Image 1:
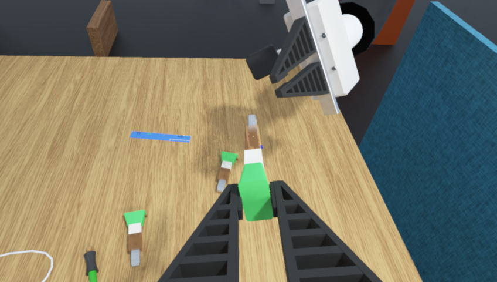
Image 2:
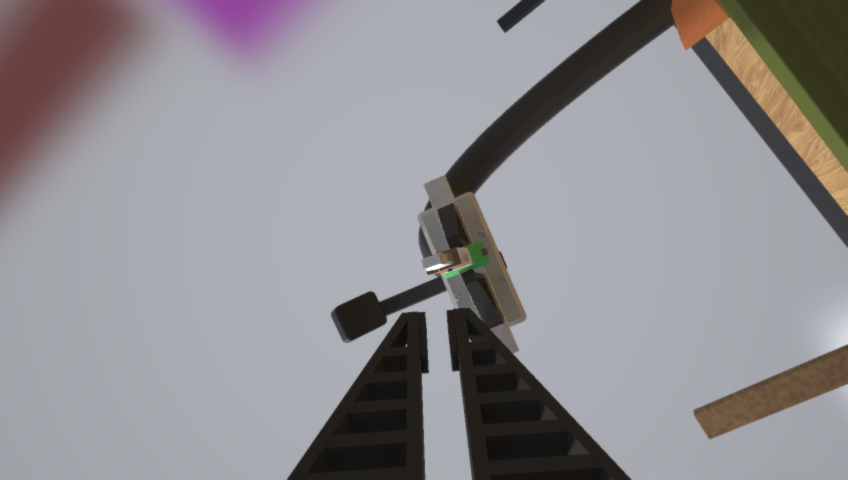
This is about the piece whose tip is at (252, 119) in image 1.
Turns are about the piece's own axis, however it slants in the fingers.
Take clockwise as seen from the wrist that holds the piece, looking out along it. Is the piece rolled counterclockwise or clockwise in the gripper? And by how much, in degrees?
4° counterclockwise

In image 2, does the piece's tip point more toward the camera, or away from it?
Toward
